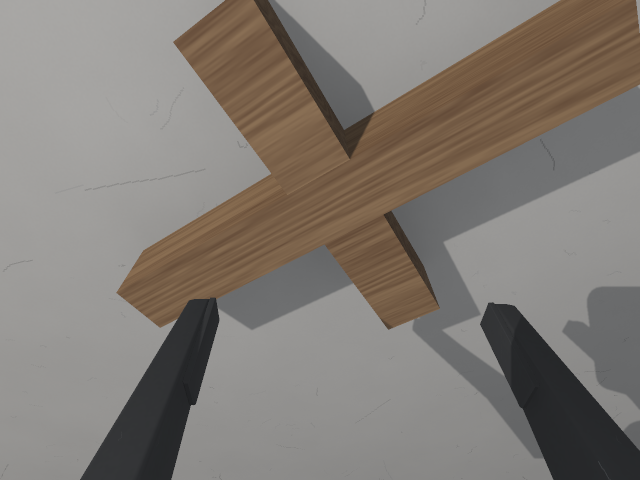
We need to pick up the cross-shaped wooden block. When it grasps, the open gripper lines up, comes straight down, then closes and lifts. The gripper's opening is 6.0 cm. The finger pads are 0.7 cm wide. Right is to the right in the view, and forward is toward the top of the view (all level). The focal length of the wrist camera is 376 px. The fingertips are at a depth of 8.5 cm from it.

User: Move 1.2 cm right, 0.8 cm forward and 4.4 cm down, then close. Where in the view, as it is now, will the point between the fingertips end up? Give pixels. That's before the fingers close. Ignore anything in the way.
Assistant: [379, 188]

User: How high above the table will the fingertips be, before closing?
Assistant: 1.5 cm

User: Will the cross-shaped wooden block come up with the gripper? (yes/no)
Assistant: no

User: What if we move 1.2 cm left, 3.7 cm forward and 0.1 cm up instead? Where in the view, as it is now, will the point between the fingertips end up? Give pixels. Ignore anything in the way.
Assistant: [293, 160]

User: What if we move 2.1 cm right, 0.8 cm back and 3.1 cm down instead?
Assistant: [411, 256]
